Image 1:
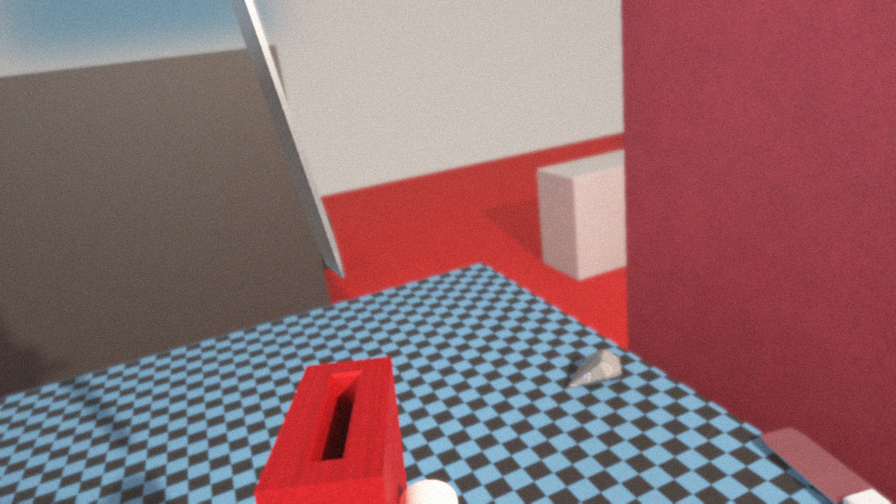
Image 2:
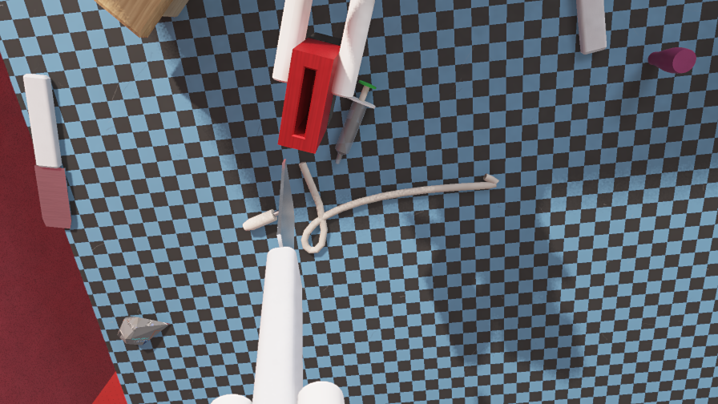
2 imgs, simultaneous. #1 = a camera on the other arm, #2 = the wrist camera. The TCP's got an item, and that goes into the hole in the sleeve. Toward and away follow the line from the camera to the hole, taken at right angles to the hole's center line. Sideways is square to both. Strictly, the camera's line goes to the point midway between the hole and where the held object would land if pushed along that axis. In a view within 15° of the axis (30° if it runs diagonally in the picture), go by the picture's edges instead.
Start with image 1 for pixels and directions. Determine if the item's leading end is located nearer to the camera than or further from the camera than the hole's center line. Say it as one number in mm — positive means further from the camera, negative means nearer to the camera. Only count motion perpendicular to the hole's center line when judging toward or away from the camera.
30

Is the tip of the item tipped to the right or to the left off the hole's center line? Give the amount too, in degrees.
Right, 11°

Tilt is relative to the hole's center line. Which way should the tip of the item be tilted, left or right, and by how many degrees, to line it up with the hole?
Left, 11 degrees

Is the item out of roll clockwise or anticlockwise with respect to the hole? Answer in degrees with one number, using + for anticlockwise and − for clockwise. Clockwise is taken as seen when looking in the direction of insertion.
17

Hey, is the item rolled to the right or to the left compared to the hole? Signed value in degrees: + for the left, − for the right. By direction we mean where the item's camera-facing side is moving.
-17

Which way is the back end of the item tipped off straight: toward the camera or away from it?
The back end is tipped away from the camera.

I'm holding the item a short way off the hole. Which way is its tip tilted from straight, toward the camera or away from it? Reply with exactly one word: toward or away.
toward
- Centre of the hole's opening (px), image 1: [337, 409]
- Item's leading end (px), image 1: [334, 270]
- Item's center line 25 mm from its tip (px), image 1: [295, 159]
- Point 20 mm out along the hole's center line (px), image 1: [320, 300]
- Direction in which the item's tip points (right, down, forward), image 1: [0.28, 0.94, 0.21]
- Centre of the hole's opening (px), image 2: [304, 104]
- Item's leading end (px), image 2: [288, 182]
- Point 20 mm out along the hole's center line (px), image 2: [295, 116]
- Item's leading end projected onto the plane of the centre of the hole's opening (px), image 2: [297, 167]
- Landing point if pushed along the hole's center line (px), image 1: [345, 346]

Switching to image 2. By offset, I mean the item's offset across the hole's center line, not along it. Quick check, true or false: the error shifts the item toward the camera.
False

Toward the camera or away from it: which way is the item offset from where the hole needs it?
Away
